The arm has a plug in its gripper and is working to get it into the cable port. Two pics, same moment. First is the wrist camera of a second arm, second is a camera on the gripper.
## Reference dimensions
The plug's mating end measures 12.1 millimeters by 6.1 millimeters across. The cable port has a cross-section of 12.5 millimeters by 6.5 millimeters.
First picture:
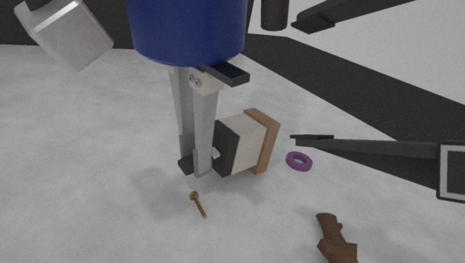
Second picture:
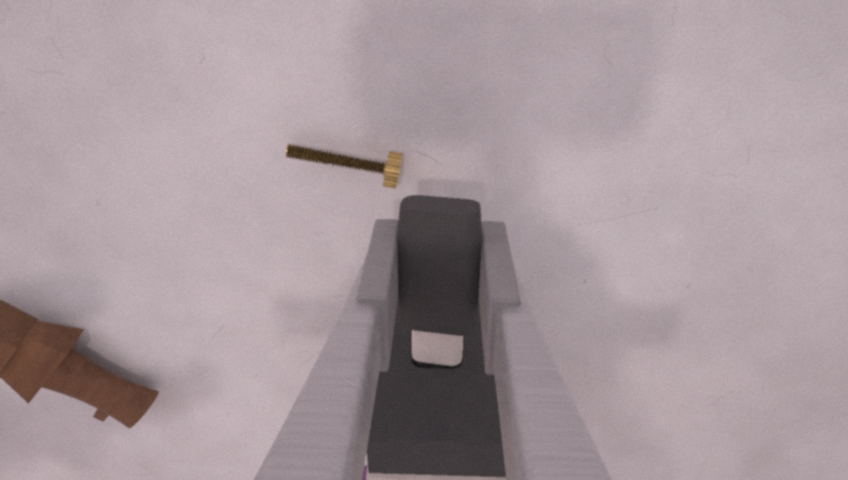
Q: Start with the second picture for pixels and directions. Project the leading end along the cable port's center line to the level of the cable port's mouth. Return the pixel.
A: (437, 358)

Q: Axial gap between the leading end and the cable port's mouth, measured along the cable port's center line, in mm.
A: 0.7 mm

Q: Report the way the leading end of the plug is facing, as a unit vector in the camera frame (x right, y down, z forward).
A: [-0.01, 0.89, 0.45]

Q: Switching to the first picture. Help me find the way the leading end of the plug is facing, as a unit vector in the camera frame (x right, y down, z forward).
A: [0.77, -0.34, 0.53]

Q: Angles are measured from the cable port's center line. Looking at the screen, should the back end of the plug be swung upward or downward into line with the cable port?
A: upward

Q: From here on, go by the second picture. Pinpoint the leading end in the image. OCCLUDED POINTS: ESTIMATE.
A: (437, 356)

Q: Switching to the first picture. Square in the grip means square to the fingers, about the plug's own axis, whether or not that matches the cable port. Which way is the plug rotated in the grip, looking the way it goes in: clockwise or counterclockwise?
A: clockwise

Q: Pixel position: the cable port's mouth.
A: (217, 151)

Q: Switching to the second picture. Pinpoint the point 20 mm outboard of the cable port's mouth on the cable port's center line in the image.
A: (438, 297)

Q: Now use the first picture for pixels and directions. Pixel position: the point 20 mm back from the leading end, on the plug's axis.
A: (200, 159)

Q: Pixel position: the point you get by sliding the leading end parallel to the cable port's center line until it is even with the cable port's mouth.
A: (217, 151)

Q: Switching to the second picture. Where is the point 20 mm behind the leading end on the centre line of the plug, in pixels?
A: (438, 286)

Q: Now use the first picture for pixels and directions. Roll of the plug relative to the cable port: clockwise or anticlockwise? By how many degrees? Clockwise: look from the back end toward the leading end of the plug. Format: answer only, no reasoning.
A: 9 deg clockwise

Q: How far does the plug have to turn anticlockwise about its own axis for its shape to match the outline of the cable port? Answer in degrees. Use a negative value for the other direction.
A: 9

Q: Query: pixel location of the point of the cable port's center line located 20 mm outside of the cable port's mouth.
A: (201, 156)

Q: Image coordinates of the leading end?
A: (216, 151)

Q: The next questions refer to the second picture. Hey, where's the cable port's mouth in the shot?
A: (436, 358)

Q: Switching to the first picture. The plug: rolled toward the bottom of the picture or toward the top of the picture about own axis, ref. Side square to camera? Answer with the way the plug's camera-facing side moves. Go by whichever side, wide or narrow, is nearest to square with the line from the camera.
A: up

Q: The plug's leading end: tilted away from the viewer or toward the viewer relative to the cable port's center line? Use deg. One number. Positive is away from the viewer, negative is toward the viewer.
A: -7

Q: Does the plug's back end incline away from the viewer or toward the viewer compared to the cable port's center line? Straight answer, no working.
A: away

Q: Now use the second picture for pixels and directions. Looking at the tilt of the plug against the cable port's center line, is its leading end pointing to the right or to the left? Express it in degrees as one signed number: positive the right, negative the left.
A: 0

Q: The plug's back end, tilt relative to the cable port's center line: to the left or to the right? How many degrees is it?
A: 0 deg
